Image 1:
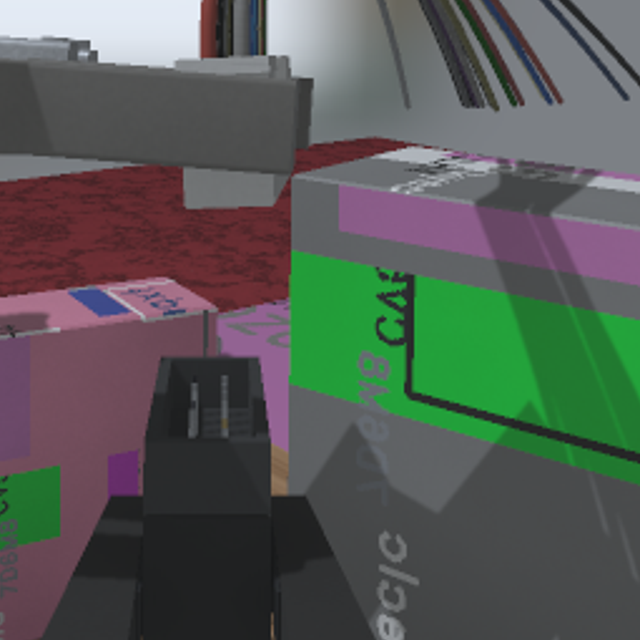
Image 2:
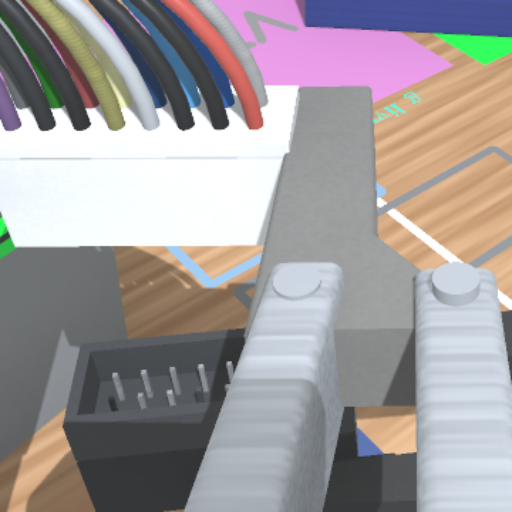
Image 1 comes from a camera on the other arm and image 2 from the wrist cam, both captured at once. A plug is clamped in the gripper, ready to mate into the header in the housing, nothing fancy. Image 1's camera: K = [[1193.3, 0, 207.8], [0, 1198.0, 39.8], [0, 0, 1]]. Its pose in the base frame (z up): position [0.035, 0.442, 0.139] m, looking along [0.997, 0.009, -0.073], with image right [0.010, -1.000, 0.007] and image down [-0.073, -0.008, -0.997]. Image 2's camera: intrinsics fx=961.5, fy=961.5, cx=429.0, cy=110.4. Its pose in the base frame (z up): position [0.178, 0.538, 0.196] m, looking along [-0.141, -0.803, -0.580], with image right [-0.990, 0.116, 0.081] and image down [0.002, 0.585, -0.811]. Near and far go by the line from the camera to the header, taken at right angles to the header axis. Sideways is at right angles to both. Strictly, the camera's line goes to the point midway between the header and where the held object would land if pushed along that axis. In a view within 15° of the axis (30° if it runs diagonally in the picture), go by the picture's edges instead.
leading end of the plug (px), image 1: [243, 191]
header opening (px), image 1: [208, 393]
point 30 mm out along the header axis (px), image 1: [208, 166]
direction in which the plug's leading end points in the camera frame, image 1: [0.05, 1.00, -0.02]
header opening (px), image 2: [212, 369]
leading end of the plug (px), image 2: [164, 217]
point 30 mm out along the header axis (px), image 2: [178, 220]
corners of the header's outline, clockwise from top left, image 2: [90, 351], [337, 327], [340, 388], [76, 415]
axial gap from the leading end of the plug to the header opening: 26.5 mm
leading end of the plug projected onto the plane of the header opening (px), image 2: [195, 346]
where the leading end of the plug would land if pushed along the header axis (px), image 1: [243, 388]

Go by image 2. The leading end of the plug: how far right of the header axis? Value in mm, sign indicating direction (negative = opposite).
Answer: -1.7

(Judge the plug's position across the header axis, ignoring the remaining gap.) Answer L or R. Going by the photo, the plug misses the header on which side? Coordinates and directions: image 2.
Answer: L

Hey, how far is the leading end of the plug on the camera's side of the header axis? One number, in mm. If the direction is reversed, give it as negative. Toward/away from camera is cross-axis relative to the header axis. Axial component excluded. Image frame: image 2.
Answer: -5.2

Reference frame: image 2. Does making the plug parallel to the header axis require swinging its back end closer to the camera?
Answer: no

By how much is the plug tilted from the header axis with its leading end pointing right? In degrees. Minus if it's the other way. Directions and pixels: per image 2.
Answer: 1

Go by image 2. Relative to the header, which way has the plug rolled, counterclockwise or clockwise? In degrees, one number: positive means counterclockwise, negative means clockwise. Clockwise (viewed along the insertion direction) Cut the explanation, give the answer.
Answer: -7

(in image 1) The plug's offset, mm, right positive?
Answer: 4.7 mm

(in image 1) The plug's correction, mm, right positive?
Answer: -4.7 mm
